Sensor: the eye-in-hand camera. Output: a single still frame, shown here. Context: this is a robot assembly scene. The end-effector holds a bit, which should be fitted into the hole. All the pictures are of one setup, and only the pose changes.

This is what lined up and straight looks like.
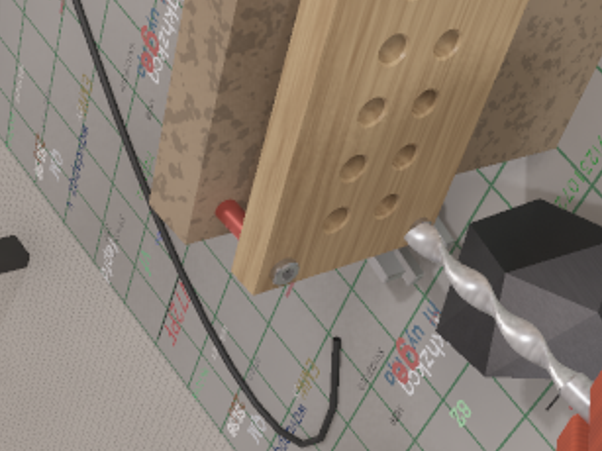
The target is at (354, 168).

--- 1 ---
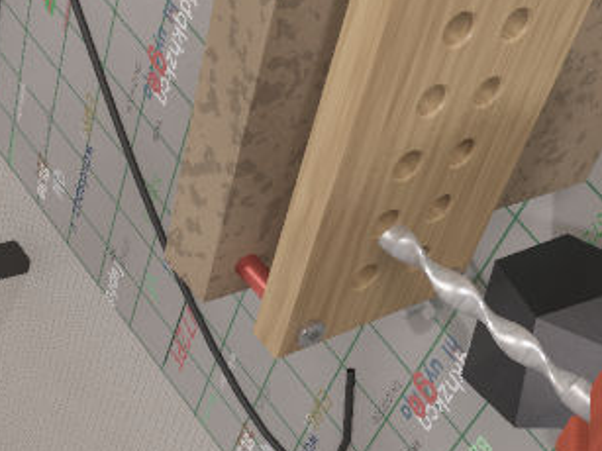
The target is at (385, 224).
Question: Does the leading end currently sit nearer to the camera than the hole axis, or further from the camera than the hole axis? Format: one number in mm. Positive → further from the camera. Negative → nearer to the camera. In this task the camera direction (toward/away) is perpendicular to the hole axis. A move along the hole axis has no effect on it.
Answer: -1.6

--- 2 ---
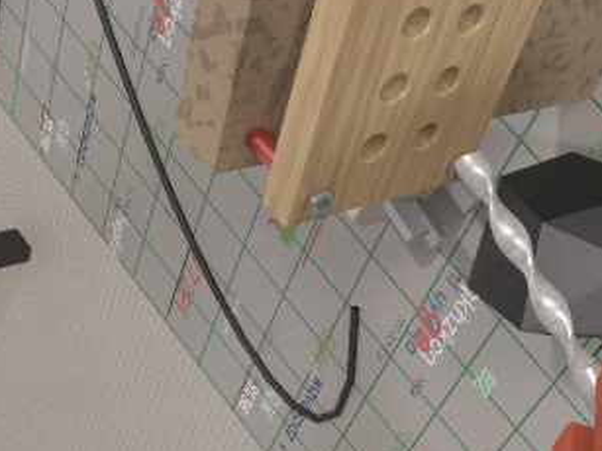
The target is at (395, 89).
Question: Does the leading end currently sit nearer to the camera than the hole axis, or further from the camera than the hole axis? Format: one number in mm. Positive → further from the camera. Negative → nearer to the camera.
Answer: 0.0

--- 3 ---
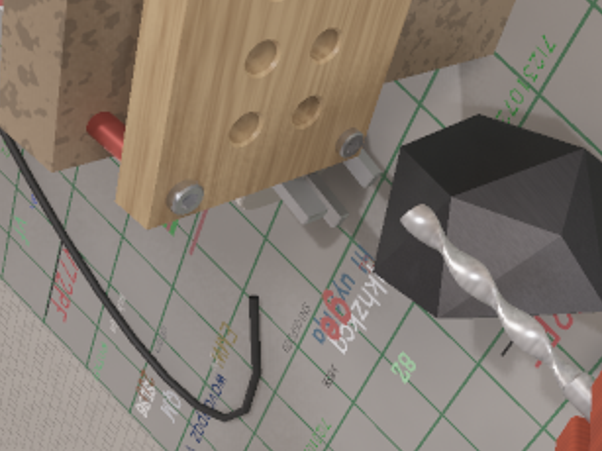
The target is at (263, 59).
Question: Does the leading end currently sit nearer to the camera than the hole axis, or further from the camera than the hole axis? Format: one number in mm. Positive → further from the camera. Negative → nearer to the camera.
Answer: 29.2
